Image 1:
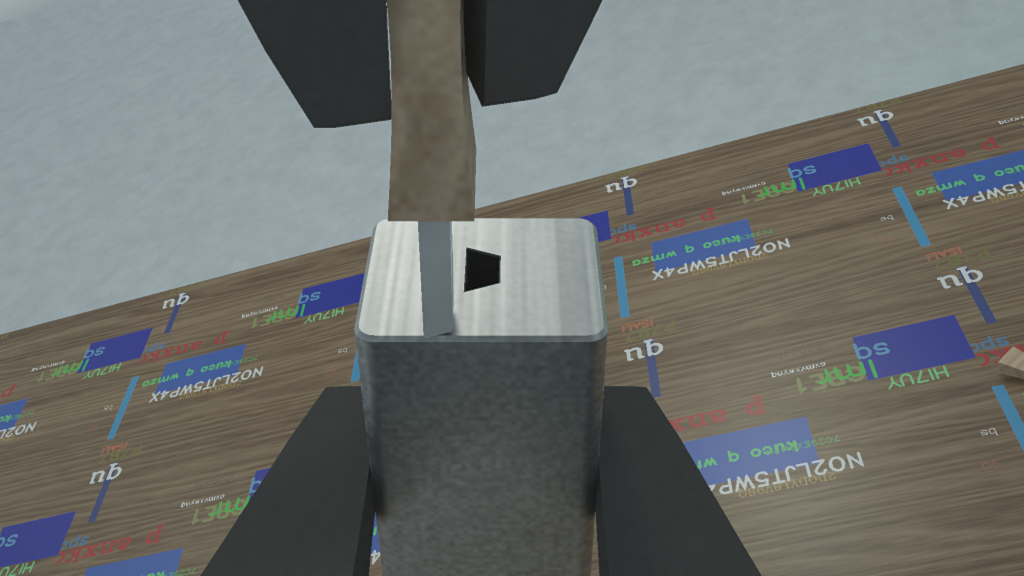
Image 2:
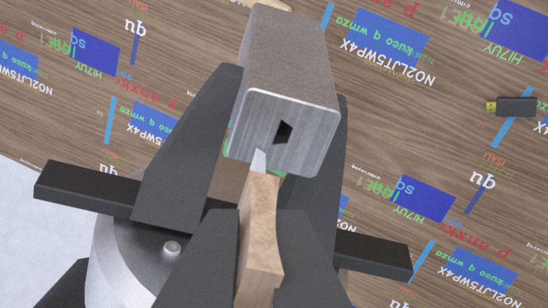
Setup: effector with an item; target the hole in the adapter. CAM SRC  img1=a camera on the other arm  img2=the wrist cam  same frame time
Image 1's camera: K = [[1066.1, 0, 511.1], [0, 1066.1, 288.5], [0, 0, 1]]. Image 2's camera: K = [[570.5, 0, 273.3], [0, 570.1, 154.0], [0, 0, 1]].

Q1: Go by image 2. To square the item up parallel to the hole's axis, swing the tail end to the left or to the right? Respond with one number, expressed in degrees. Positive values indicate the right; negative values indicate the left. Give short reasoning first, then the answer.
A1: Tip at (258, 157)
30 mm back along its center line: (257, 243)
If it were straight, that would be at (255, 242)
The difference has a component of 1.6 px to the right
At about 5.17 px/mm, that's 1.6 / 5.17 = 0.3 mm
Its tail end leans asin(0.3 / 30) = 1° that way, so its tip points to the left
Answer: -1
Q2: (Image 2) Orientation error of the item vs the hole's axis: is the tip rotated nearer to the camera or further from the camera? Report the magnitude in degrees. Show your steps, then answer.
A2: If it were straight, the item would be seen about 33° from end-on
It's seen about 34° from end-on
Its tail end leans 34 - 33 = 1° further from the camera, so its tip points nearer to the camera
Answer: Nearer, 1 deg
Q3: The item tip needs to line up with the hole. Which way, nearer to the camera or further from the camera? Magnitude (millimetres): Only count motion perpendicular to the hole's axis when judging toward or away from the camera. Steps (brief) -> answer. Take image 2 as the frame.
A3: Image 2: tip at (258, 157), hole at (283, 134)
Image 1: tip at (439, 319), hole at (482, 269)
Let g be the gap along the axis, d the offset away from image 2's camera, and s the offset to the right in image 2
s ≈ -5.9 mm
In image 2 it looks 5.4 mm out along the axis: 0.51 g + 0.86 d + 0.04 s = 5.4
In image 1 it looks -4.4 mm out along the axis: 0.81 g - 0.57 d + 0.15 s = -4.4
Solving: g = 0.2 mm, d = 6.4 mm
Answer: Nearer, 6.4 mm
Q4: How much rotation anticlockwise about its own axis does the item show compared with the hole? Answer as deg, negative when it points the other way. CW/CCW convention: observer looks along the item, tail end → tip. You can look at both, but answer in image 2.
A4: +1
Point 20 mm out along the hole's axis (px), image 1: (478, 77)
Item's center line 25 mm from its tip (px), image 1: (429, 61)
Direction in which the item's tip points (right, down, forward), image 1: [-0.01, 0.80, 0.60]
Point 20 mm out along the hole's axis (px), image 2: (285, 184)
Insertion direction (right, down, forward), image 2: [0.00, -0.54, 0.84]
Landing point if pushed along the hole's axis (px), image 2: (258, 157)
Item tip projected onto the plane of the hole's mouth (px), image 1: (439, 320)
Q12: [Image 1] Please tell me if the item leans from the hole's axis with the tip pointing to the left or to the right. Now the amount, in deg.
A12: Left, 1 deg
